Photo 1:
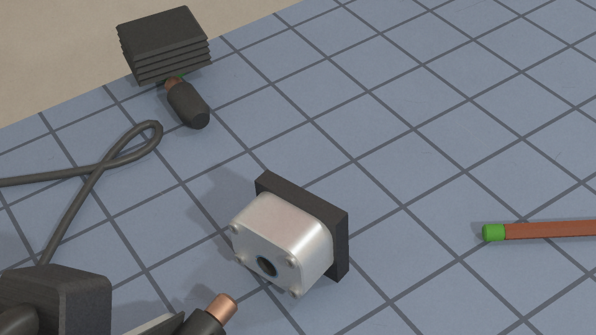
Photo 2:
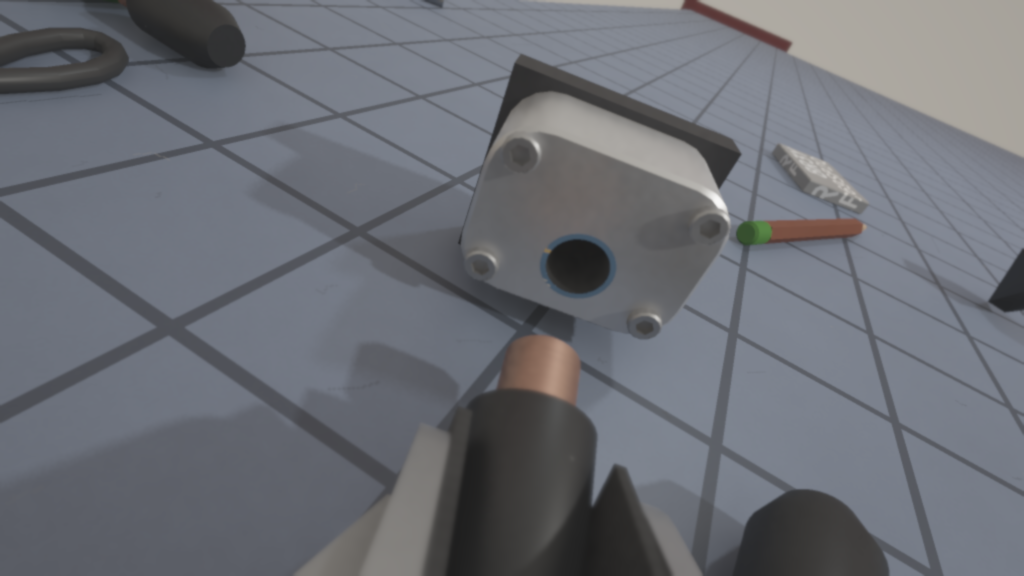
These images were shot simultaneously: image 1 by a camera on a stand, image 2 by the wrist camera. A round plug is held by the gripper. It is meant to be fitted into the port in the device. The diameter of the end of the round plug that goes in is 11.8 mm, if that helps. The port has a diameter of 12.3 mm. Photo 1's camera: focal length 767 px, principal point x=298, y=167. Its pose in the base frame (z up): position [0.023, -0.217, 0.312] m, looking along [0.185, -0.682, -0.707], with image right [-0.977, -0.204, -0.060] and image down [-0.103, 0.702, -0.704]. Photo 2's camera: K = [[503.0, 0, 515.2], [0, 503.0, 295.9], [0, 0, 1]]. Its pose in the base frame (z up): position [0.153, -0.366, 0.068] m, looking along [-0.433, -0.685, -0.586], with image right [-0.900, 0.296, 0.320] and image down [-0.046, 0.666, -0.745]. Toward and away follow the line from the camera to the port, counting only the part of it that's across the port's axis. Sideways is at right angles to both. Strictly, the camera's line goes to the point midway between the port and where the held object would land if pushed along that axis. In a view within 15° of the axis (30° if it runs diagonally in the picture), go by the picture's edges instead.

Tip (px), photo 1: x=230, y=299
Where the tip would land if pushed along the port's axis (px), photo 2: x=555, y=274
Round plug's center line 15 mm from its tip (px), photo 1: x=209, y=323

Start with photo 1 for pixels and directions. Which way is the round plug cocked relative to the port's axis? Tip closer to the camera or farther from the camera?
Closer

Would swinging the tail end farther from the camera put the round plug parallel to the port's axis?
No
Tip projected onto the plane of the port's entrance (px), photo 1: x=262, y=267

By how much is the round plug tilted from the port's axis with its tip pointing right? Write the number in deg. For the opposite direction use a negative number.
-4.2
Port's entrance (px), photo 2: x=577, y=267
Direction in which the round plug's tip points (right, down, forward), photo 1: [0.61, -0.68, 0.41]
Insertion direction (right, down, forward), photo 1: [0.62, -0.58, 0.52]

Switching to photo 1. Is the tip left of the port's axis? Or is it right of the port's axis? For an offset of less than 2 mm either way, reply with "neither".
neither

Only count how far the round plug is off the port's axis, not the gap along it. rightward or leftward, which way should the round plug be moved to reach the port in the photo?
rightward
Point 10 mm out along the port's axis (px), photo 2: x=575, y=297
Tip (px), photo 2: x=544, y=352
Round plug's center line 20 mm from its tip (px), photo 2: x=521, y=470
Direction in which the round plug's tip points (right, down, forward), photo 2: [0.19, -0.68, 0.71]
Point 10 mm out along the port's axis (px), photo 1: x=253, y=280
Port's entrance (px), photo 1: x=266, y=266

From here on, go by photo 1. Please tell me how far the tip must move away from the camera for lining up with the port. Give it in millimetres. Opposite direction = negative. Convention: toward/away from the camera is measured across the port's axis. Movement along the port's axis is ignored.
-4.4

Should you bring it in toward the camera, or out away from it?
In toward the camera

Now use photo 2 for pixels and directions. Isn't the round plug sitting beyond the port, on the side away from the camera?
Yes

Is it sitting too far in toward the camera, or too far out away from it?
Too far out away from it
